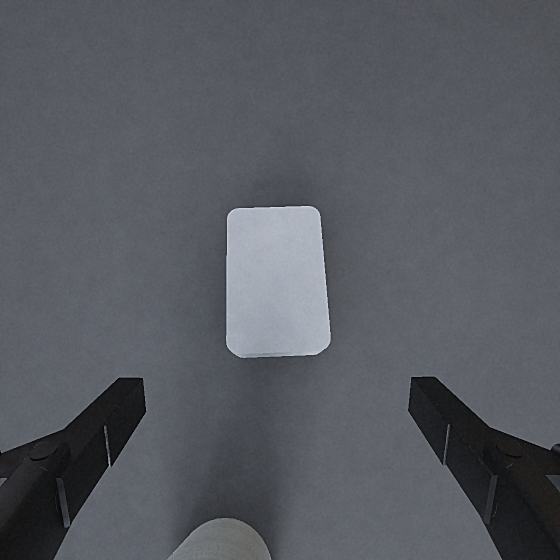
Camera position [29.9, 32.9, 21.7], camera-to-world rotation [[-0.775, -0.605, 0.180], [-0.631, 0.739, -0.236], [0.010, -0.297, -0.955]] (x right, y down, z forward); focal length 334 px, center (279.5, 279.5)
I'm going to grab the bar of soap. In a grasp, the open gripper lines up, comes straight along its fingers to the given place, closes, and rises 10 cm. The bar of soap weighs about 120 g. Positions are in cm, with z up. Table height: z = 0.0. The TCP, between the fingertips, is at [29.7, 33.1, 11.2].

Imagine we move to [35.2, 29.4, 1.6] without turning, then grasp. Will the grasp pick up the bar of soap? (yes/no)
no
